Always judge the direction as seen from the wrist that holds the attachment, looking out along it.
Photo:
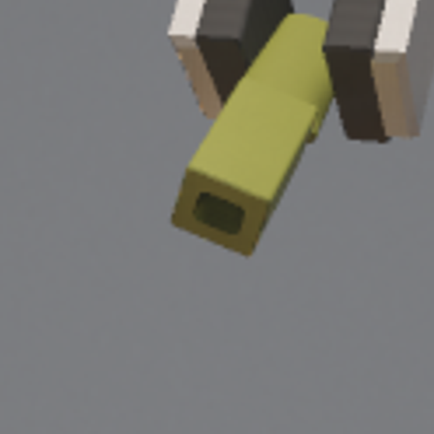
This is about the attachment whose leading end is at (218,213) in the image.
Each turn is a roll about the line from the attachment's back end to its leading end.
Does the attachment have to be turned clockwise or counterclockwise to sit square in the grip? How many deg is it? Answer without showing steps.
20.0 degrees clockwise
